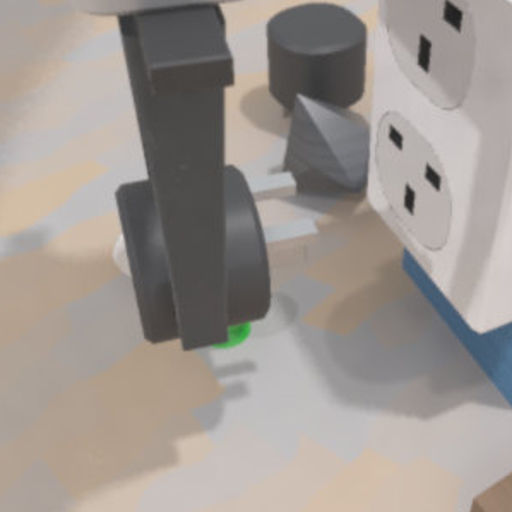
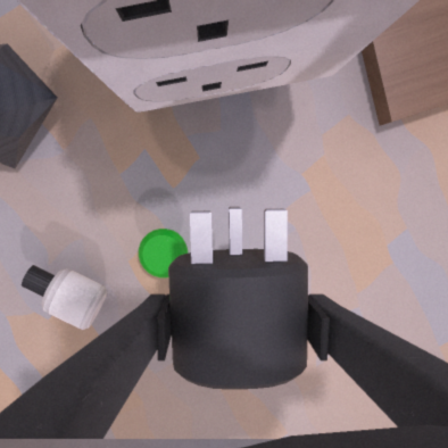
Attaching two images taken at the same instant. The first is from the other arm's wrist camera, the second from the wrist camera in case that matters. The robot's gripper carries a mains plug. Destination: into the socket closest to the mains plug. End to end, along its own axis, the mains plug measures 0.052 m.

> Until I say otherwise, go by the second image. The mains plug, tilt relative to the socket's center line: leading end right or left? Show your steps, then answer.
Leading end at (236, 208)
50 mm back along its center line: (238, 358)
If it were straight, that would be at (260, 356)
The difference has a component of 21.8 px left
At about 2.98 px/mm, that's 21.8 / 2.98 = 7.3 mm
Its back end leans asin(7.3 / 50) = 8° that way, so its leading end points right
Final answer: Right
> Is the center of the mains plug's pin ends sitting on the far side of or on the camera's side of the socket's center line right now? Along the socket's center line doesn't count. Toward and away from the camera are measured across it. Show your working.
The second image: leading end at (236, 208), socket at (211, 81)
The first image: leading end at (304, 229), socket at (411, 181)
Let g be the gap along the axis, d the offset away from the second image's camera, and s the offset to the right in the second image
s ≈ 0.9 mm
In the second image it looks 37.6 mm out along the axis: 0.98 g + 0.19 d = 37.6
In the first image it looks 4.2 mm across the axis (down is positive): 0.74 d + 0.67 s = 4.2
Solving: g = 37.4 mm, d = 4.9 mm
Final answer: Far side
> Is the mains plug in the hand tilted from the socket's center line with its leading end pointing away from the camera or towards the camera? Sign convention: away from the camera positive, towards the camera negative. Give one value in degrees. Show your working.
If it were straight, the mains plug would be seen about 94° from end-on
It's seen about 93° from end-on
Its back end leans 94 - 93 = 1° towards the camera, so its leading end points away from the camera
Final answer: 1
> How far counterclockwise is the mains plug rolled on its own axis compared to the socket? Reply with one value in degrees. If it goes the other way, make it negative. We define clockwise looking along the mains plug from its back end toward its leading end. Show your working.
Across its leading end, its midline runs from (191, 209) to (281, 206)
Matched to the socket, that would run from (191, 209) to (281, 206)
So it's rolled about 0°
Final answer: 0
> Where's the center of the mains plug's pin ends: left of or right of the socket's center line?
Right
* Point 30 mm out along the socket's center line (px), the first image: (325, 208)
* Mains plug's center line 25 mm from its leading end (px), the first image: (222, 246)
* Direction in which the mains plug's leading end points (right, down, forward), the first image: [0.95, -0.19, 0.25]
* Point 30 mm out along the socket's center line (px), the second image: (229, 185)
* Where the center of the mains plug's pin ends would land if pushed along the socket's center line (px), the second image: (215, 84)
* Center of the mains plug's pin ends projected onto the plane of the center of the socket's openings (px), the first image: (411, 195)
